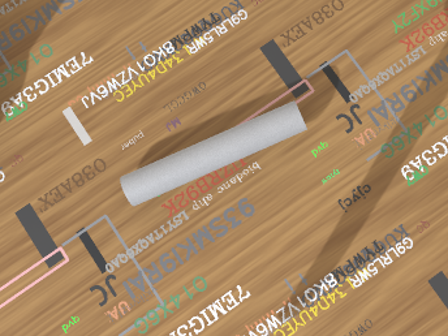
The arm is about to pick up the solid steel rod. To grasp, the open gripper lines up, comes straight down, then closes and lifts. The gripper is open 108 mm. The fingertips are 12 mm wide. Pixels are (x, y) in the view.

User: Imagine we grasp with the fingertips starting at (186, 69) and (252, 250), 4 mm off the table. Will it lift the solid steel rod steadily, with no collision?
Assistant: Yes.
